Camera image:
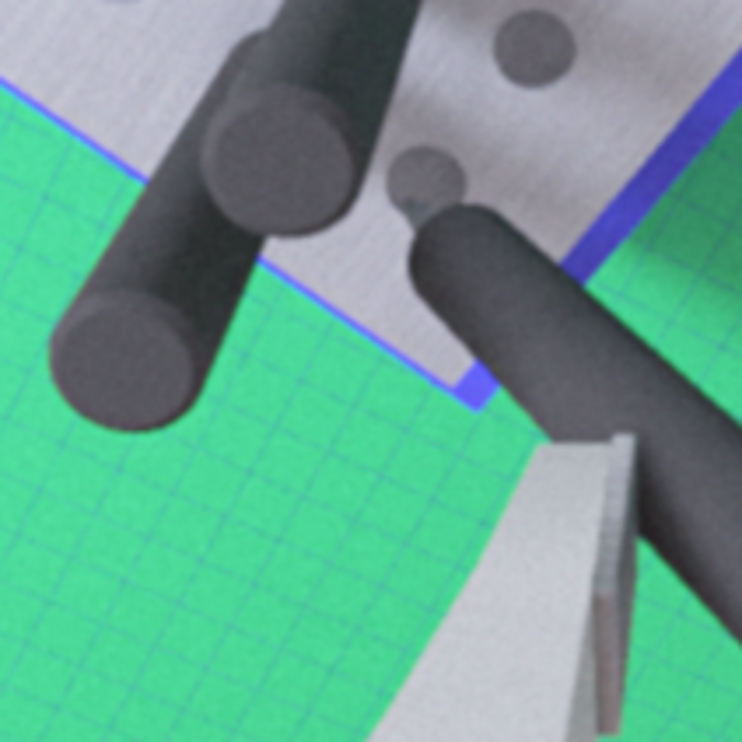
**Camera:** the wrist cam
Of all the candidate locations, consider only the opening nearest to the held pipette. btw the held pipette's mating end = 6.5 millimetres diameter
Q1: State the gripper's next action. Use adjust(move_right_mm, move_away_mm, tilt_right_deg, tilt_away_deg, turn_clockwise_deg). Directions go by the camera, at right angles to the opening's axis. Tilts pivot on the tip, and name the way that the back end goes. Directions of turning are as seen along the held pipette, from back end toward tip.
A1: adjust(1.8, 2.5, -21, 7, 0)

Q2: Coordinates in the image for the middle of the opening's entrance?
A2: (426, 184)

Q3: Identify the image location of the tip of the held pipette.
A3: (404, 201)

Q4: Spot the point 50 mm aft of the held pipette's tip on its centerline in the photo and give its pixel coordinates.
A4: (588, 380)

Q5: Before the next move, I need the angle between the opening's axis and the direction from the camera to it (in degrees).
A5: 19.6°

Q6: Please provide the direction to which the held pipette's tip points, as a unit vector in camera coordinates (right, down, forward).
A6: [-0.45, -0.35, 0.82]

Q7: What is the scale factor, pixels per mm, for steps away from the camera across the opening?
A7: 8.5

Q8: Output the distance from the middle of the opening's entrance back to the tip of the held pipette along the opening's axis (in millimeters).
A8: 13.6 mm

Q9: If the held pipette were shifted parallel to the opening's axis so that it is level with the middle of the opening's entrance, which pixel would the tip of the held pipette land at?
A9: (414, 160)
